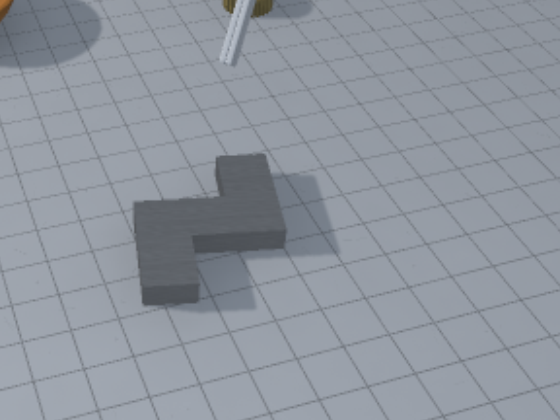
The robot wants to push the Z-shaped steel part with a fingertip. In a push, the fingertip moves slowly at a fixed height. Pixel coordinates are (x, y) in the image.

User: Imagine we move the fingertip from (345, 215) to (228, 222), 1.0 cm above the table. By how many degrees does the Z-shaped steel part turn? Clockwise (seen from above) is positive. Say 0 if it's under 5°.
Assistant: 0
